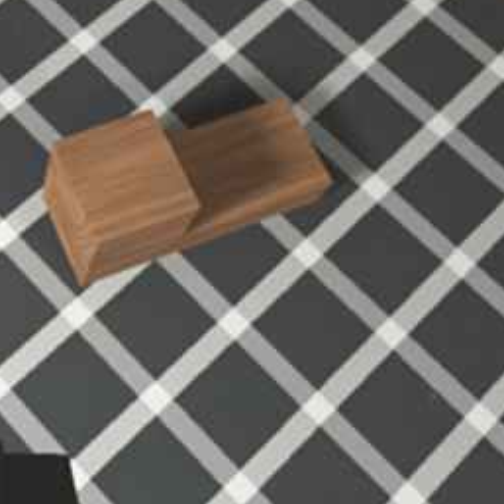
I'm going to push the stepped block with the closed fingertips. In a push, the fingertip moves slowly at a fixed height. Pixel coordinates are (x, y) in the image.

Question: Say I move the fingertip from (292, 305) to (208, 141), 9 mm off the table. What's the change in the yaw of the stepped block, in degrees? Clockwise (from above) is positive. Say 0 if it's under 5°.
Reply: -49

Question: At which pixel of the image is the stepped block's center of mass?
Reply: (159, 191)
